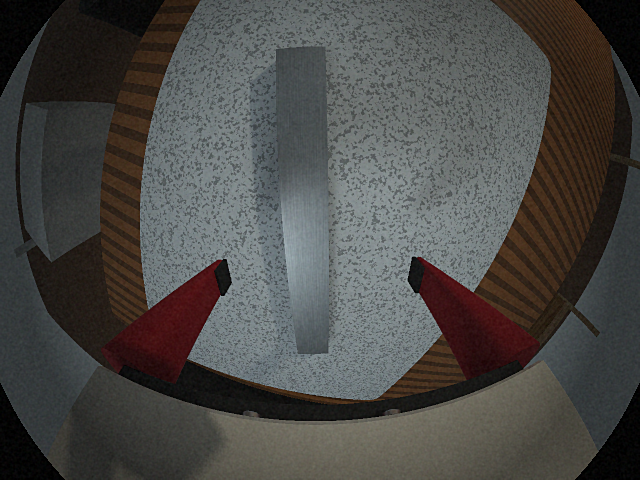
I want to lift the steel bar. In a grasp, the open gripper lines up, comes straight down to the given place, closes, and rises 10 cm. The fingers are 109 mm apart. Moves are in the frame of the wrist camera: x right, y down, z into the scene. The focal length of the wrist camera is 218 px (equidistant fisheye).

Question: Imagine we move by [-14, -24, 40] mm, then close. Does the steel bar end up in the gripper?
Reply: Yes.

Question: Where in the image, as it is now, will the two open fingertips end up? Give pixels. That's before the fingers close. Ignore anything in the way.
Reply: [233, 232] and [373, 230]
